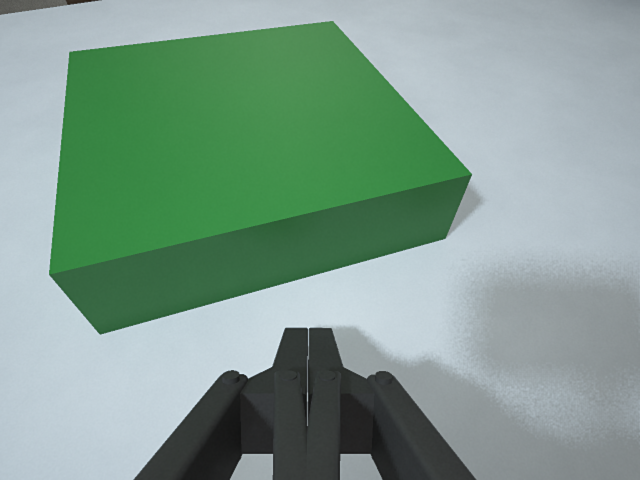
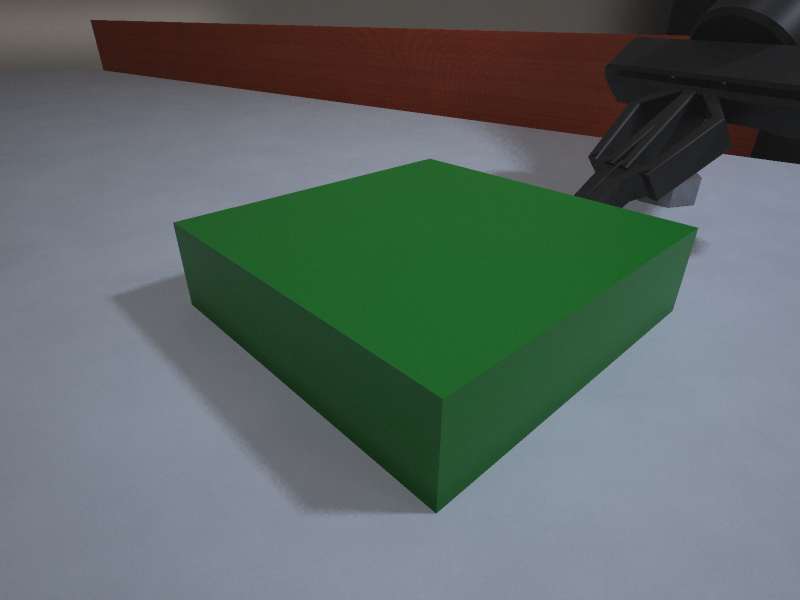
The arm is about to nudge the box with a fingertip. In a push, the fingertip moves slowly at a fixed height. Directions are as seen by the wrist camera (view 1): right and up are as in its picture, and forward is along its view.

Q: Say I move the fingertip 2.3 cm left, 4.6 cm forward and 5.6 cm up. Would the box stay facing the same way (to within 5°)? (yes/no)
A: yes
